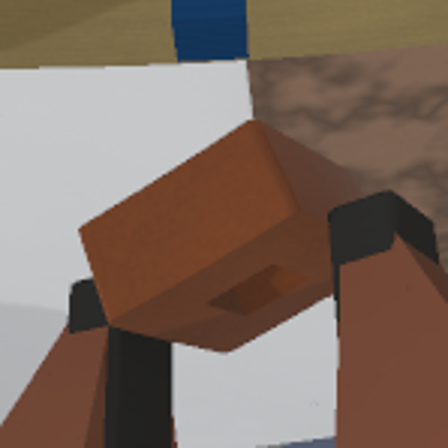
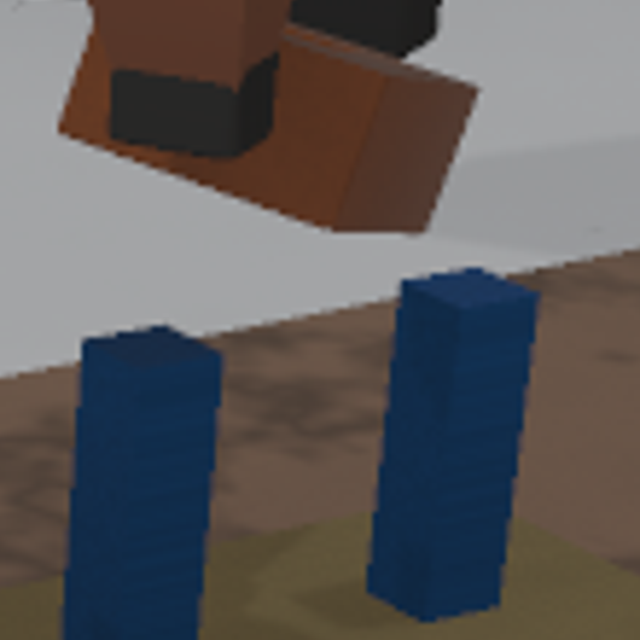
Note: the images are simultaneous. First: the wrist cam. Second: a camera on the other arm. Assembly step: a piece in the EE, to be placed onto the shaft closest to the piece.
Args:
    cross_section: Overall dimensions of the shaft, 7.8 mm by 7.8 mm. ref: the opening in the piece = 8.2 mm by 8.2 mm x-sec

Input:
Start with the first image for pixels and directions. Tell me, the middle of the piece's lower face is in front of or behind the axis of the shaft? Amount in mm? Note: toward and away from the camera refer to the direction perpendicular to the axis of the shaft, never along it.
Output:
Behind, 8.9 mm
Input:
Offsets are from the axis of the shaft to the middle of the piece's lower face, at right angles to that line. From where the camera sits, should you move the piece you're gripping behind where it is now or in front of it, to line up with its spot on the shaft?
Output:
In front
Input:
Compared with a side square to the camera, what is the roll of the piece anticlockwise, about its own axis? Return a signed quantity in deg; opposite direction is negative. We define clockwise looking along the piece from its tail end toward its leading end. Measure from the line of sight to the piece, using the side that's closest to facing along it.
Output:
+23
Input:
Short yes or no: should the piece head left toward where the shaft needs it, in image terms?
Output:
Yes
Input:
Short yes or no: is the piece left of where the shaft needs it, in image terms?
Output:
No
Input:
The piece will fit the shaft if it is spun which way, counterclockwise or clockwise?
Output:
clockwise
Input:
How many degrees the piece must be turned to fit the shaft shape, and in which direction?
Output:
30° clockwise
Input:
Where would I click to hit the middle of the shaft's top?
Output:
(210, 40)
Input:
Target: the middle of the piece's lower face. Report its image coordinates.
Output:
(220, 201)
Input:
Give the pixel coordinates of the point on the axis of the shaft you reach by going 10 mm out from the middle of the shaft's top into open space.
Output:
(212, 118)
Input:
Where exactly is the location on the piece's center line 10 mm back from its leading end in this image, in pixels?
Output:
(254, 280)
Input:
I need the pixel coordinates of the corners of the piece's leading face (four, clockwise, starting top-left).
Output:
(72, 228), (253, 114), (354, 171), (193, 271)
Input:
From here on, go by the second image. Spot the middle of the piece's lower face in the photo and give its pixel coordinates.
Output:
(242, 184)
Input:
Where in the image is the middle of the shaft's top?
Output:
(152, 346)
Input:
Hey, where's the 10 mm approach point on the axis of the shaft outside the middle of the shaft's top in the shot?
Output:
(163, 220)
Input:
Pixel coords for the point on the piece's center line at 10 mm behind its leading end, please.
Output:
(290, 51)
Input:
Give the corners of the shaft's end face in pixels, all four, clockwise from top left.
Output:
(82, 339), (165, 324), (224, 353), (140, 369)
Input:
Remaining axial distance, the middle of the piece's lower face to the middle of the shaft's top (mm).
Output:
15.1 mm
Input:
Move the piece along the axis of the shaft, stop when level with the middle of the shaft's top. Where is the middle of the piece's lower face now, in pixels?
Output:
(224, 381)
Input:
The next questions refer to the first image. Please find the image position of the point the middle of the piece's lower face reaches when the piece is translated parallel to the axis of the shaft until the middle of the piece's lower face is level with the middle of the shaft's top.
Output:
(218, 85)
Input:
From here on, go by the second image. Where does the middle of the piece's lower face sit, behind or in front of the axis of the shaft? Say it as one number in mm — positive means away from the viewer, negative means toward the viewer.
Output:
-7.0
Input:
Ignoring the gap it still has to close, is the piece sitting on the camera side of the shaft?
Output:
Yes
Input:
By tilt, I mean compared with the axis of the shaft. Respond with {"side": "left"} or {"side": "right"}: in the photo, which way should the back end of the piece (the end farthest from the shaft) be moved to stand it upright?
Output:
{"side": "left"}
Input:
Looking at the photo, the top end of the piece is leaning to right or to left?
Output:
right
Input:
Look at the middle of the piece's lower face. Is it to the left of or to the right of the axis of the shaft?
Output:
Right
